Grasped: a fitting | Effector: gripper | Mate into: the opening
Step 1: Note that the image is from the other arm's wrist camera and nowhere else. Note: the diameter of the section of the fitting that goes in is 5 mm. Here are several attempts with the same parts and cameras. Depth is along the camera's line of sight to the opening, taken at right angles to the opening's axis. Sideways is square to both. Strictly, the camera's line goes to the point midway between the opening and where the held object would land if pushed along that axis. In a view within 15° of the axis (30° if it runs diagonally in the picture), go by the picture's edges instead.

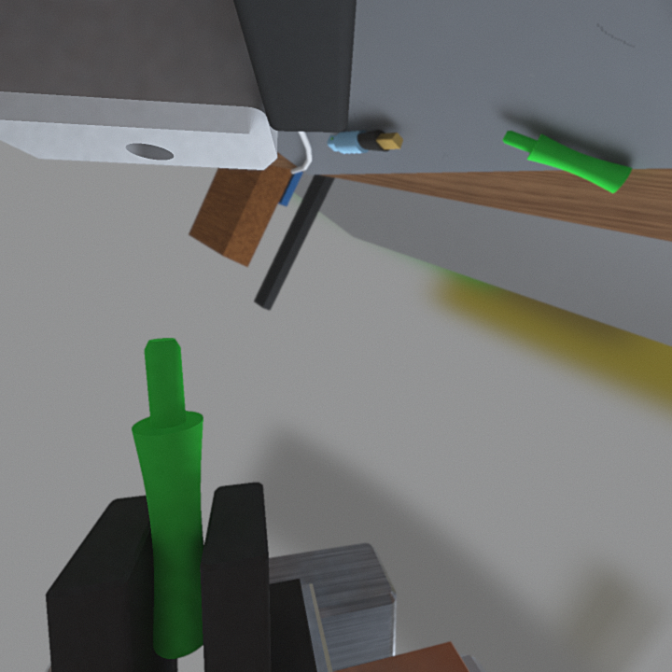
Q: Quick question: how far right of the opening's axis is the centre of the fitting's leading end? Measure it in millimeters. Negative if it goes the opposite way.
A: 1
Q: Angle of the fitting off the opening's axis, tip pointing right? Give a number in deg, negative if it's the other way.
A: -2
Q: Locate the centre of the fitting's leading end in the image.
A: (162, 339)
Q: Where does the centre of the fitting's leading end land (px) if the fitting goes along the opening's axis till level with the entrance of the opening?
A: (155, 159)

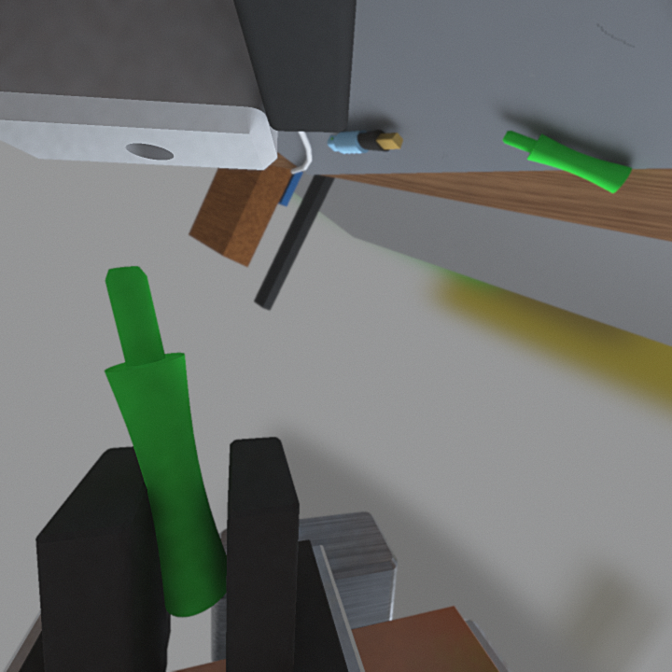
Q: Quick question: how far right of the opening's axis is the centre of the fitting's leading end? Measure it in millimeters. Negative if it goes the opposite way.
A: -4
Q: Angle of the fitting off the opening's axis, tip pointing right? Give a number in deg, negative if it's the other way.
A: -10
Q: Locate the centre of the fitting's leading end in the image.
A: (124, 268)
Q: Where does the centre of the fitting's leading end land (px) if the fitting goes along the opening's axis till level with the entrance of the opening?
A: (118, 146)

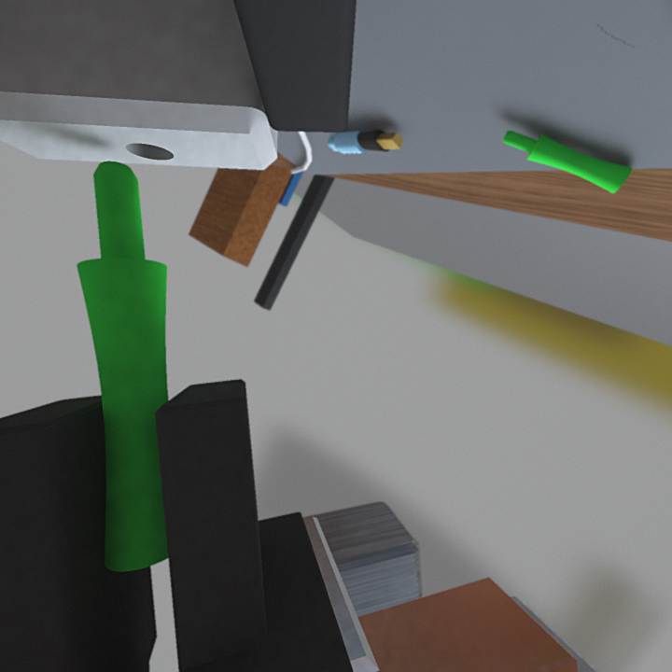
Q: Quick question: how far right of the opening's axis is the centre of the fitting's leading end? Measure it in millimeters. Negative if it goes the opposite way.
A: -4
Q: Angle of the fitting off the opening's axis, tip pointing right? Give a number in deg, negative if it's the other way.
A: -2
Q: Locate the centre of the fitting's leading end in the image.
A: (115, 168)
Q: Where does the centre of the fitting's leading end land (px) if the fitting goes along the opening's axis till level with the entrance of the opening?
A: (114, 147)

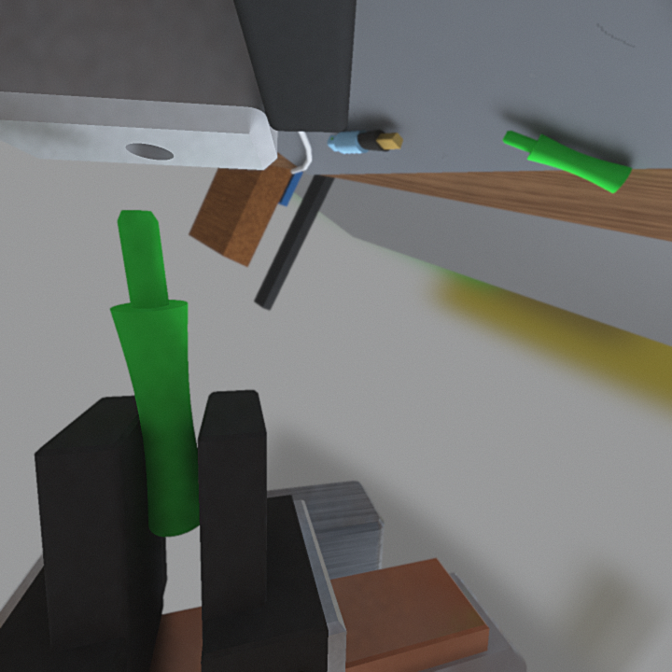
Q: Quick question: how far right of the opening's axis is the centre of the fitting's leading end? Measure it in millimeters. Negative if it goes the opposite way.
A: -2
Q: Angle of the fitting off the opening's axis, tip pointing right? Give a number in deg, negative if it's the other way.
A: -5
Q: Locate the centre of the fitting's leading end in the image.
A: (136, 210)
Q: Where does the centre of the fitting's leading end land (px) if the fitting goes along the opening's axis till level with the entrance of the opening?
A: (134, 151)

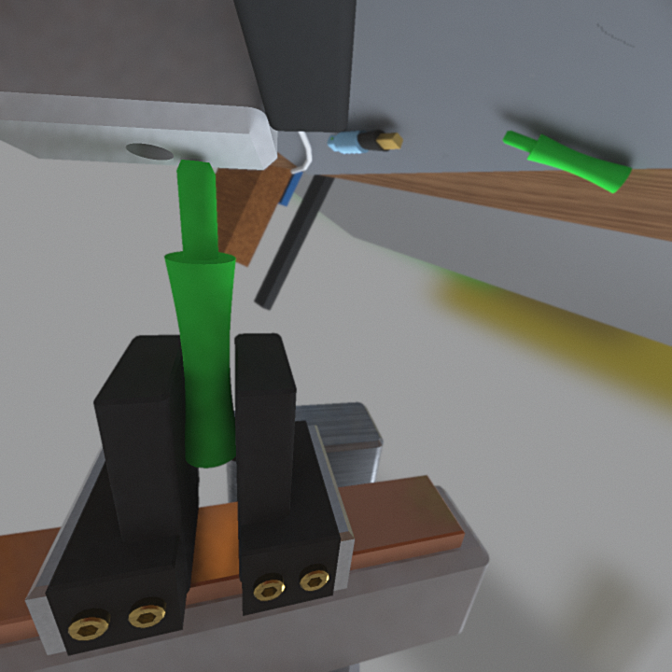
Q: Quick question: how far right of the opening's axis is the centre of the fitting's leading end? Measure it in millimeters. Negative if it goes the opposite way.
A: 6
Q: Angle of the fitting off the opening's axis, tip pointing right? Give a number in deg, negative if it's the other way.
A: -3
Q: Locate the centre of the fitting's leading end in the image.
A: (195, 161)
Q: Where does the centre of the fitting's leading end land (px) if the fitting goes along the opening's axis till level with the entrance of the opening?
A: (195, 156)
